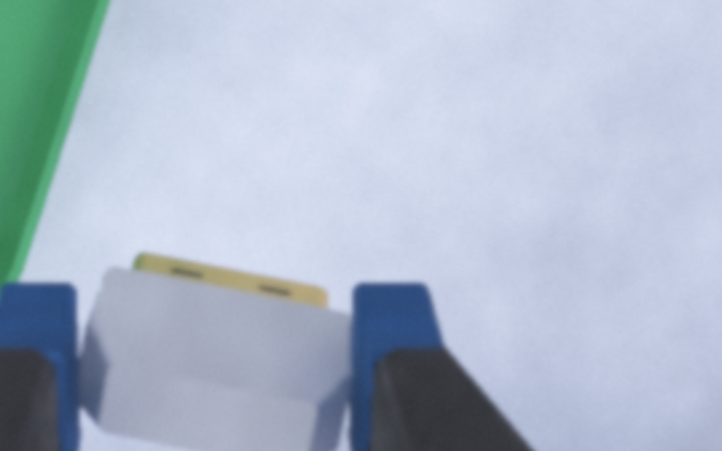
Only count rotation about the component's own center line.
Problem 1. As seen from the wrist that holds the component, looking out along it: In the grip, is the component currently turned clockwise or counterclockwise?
Clockwise
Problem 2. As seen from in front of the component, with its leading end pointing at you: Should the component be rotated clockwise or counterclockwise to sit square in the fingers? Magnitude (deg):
Clockwise, 10°
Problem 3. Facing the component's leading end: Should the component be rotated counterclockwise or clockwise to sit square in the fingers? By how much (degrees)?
Clockwise, 10°
